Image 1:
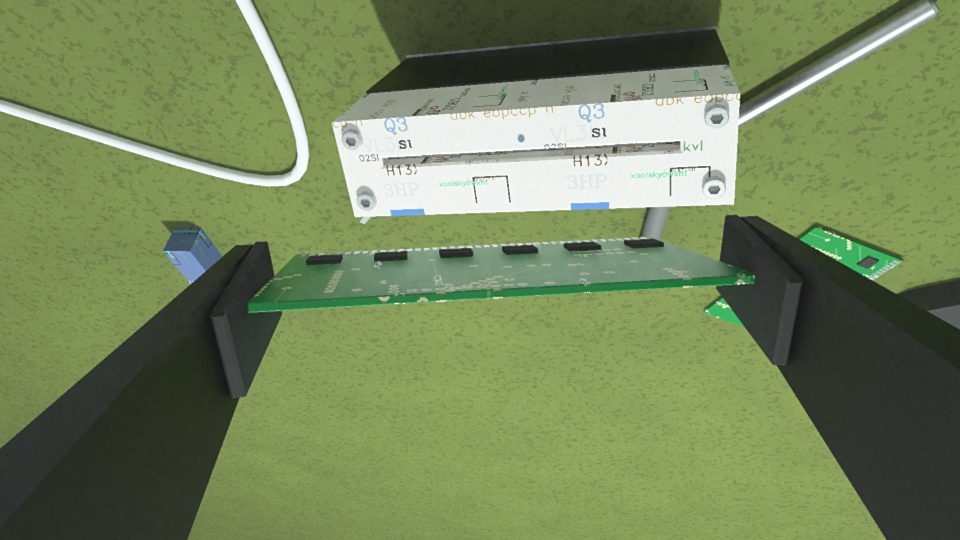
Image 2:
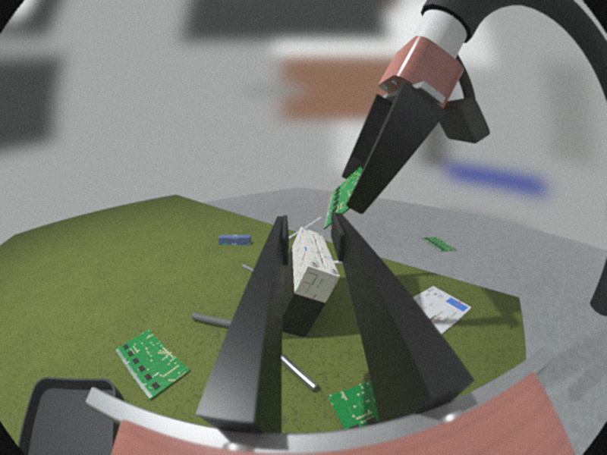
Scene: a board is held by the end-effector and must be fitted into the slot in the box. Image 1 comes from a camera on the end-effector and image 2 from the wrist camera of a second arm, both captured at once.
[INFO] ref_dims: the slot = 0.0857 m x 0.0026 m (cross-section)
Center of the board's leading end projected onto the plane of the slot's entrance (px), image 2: (312,243)
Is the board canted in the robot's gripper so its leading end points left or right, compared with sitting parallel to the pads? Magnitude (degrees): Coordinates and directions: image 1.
Left, 5°
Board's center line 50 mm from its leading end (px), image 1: (511,293)
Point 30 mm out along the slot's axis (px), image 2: (329,223)
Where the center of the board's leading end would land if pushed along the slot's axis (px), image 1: (509,178)
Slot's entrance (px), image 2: (318,247)
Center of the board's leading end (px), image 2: (328,208)
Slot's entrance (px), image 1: (523,154)
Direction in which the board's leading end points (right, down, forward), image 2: [-0.65, 0.57, 0.50]
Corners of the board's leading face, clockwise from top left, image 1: (304,253), (643,236), (643,243), (305,260)
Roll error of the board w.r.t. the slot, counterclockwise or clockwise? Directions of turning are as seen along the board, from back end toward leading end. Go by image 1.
Clockwise
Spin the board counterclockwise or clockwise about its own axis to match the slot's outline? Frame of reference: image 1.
Counterclockwise
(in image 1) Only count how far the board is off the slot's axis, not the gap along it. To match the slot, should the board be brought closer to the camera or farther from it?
Closer
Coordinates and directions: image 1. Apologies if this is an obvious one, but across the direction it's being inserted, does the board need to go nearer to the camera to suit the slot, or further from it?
nearer
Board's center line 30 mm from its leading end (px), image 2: (348,190)
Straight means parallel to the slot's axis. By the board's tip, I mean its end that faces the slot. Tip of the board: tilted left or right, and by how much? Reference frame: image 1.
Left by 9°
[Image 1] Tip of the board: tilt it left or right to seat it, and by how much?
Right by 9°
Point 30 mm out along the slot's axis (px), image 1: (504,198)
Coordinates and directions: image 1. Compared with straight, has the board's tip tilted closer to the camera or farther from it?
Farther from the camera.
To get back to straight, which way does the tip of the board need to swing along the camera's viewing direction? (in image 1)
Toward the camera
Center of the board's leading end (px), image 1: (478,248)
